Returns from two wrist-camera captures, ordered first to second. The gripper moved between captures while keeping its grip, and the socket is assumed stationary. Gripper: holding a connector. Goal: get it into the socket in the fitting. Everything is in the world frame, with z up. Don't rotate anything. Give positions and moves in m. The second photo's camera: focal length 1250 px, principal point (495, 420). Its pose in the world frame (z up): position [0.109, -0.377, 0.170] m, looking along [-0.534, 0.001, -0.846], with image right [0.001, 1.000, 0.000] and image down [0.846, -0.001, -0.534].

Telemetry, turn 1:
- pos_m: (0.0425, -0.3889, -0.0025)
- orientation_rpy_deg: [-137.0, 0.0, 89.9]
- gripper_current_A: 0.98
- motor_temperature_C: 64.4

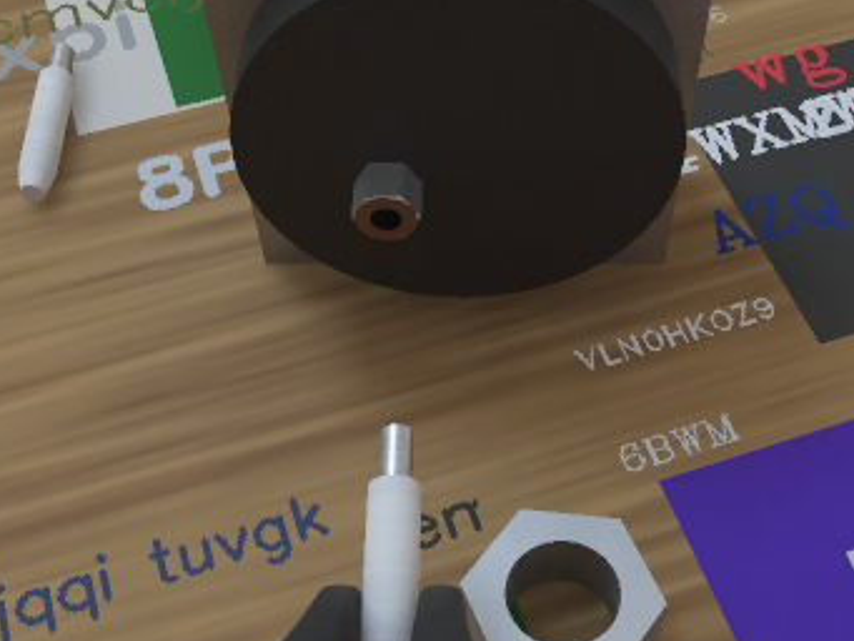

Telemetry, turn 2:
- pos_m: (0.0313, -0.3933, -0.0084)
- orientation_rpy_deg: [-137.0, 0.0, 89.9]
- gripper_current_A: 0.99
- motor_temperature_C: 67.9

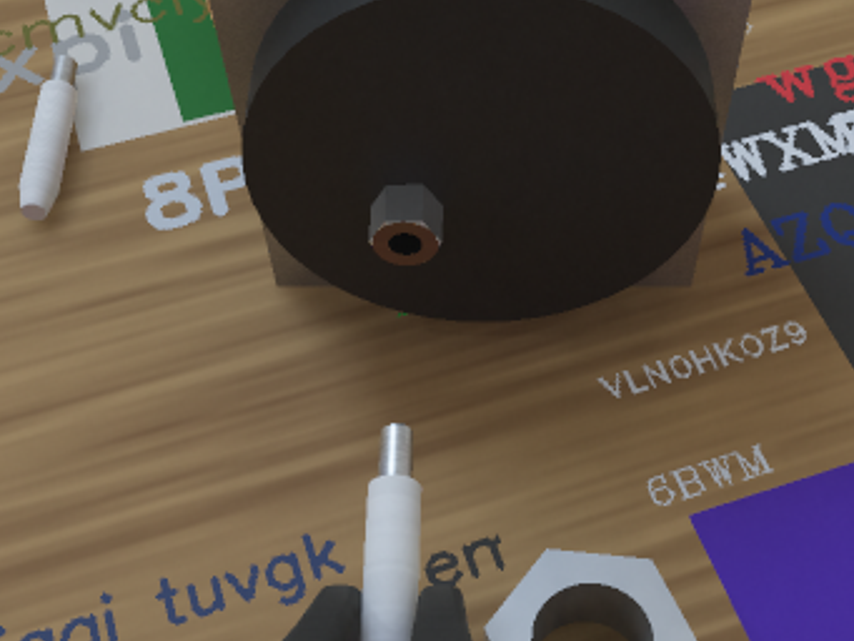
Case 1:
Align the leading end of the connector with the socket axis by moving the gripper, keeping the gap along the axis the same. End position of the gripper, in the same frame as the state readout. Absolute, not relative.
(0.0313, -0.3934, -0.0082)
